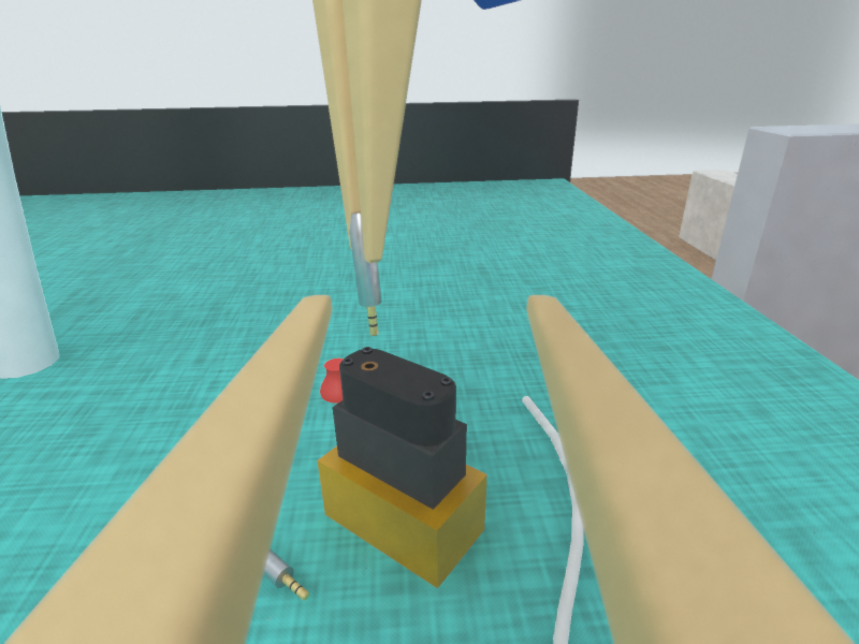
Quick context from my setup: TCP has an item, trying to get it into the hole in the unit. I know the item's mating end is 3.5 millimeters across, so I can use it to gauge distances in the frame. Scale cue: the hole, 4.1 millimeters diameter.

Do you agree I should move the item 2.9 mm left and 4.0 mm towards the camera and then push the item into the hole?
No. Swing the item's tail end 3° right and 4° towards the camera, pivoting on its leading end. Then make that move, and push it straight in.
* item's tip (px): (374, 334)
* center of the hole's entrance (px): (369, 366)
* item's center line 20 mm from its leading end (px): (368, 288)
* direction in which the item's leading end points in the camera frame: [0.07, 0.92, 0.39]
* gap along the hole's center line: 12.0 mm
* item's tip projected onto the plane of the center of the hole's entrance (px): (376, 360)
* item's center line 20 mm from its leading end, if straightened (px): (371, 289)
